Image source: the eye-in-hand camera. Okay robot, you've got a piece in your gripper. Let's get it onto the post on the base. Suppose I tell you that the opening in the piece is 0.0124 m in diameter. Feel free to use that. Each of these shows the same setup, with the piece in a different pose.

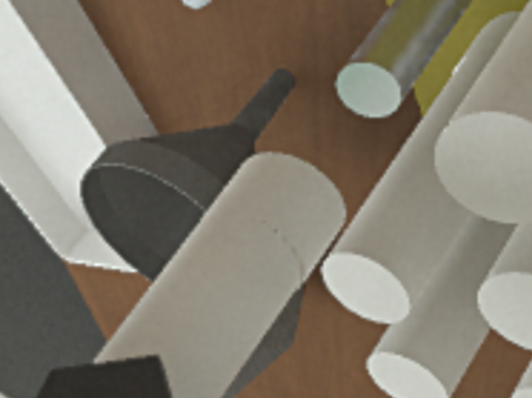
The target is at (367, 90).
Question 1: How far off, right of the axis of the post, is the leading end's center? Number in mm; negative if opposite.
0.0
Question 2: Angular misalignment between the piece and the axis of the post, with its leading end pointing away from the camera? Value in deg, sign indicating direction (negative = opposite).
0
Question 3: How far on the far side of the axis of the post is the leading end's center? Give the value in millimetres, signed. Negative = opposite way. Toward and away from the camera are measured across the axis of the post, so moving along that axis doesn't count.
0.0
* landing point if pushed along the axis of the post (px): (367, 90)

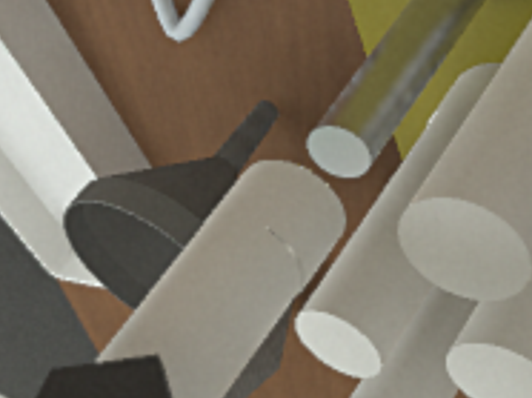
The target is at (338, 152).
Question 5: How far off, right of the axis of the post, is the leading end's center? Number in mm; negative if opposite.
-1.3
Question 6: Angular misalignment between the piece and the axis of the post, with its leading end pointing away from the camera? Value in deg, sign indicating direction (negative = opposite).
2
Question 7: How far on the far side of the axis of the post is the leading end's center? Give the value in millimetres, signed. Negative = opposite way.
-1.7
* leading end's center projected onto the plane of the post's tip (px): (335, 143)

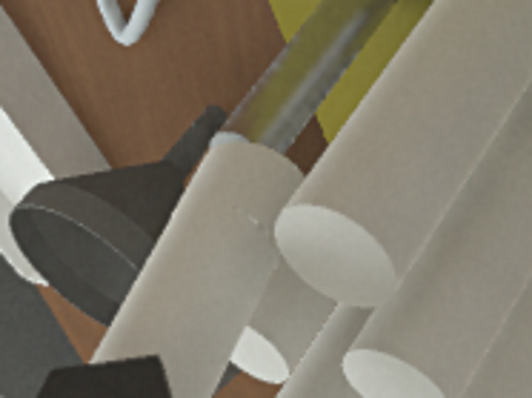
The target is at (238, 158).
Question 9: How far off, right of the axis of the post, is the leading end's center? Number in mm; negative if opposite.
4.9
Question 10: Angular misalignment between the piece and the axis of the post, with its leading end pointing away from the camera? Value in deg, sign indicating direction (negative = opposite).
3
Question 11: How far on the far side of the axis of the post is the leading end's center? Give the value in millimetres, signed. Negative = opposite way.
-2.8
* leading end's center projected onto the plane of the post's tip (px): (266, 167)

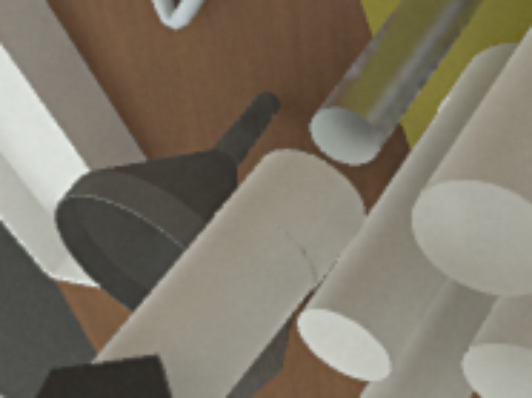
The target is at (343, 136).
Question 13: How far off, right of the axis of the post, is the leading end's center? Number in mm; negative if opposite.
1.2
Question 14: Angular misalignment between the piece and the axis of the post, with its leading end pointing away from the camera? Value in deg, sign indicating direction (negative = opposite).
-4
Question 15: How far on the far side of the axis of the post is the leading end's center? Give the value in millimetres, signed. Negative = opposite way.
2.3
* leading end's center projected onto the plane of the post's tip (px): (344, 148)

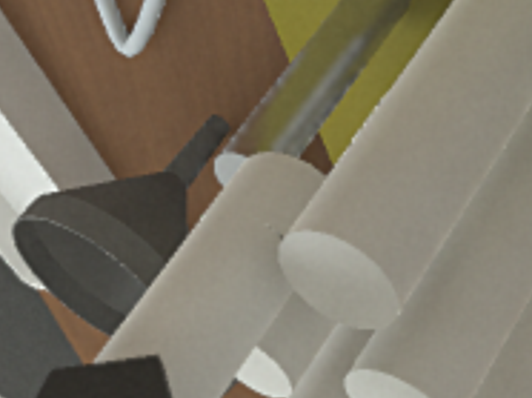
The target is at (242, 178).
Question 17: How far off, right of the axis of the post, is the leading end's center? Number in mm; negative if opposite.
8.8
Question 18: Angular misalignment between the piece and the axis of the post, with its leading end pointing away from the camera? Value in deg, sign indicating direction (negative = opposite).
0
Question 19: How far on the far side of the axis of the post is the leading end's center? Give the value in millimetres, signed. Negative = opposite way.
-7.1
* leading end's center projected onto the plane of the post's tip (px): (296, 187)

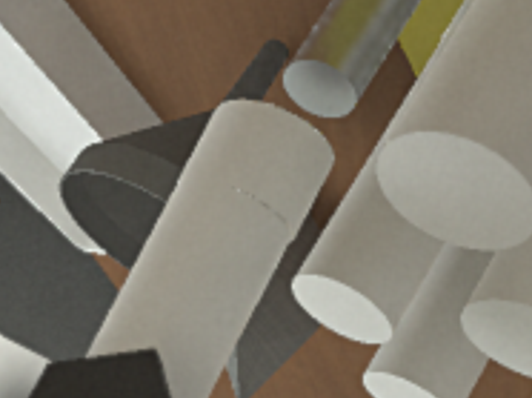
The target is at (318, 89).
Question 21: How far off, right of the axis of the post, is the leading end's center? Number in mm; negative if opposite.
-1.9
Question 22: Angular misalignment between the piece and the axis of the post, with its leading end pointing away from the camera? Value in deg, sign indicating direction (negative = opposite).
-8
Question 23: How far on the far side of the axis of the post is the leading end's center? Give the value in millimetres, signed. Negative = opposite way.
1.0
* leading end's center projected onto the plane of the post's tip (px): (306, 87)

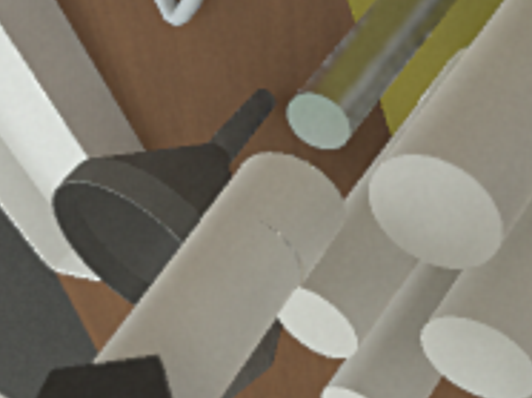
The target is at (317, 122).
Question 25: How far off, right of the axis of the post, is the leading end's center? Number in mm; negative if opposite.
4.5
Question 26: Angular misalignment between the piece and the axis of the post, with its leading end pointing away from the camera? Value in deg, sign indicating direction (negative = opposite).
0
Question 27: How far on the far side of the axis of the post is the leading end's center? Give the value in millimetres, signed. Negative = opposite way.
0.6
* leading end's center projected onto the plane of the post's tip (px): (336, 138)
